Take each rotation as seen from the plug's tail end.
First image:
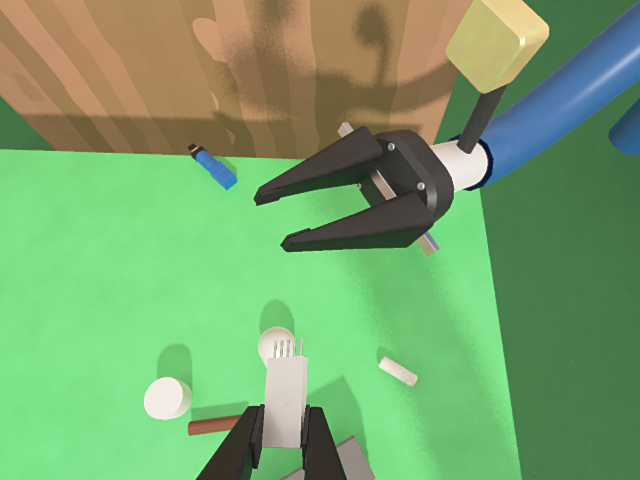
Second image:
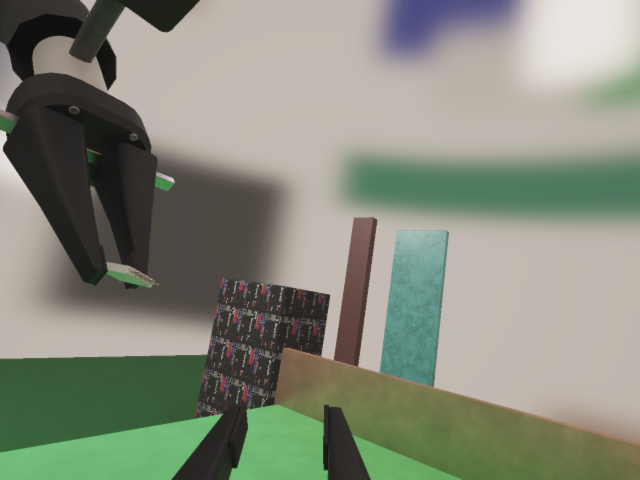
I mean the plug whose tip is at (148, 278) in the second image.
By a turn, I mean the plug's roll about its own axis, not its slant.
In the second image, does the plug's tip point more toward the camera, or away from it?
Toward
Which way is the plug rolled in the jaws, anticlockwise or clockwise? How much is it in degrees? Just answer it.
20° anticlockwise
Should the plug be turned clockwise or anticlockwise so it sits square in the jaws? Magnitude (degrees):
20° clockwise
